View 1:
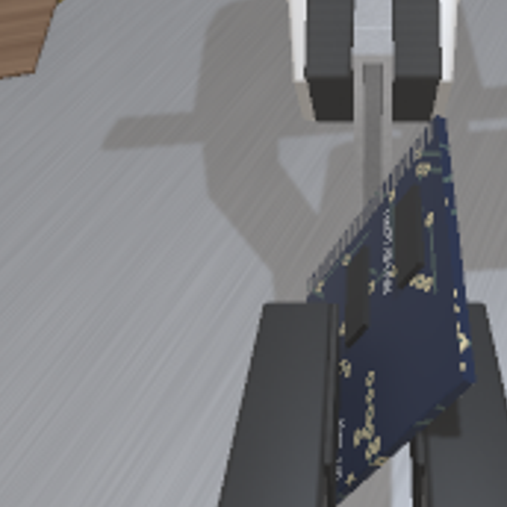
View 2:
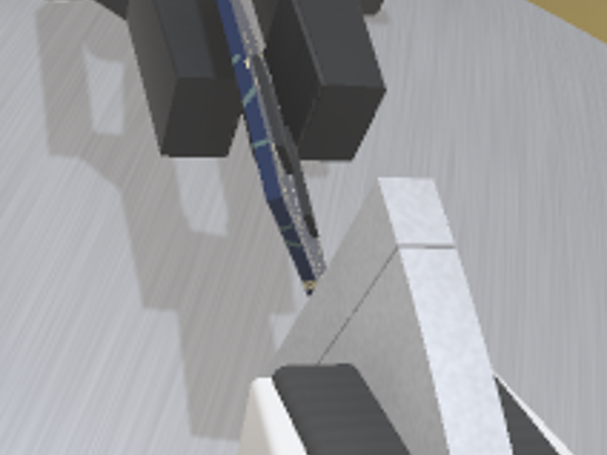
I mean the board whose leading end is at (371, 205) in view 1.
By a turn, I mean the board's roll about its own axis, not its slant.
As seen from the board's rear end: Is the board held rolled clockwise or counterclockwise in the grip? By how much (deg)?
29° clockwise
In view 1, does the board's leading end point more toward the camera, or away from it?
away
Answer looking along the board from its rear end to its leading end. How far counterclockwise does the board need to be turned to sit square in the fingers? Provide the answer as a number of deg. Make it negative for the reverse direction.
29
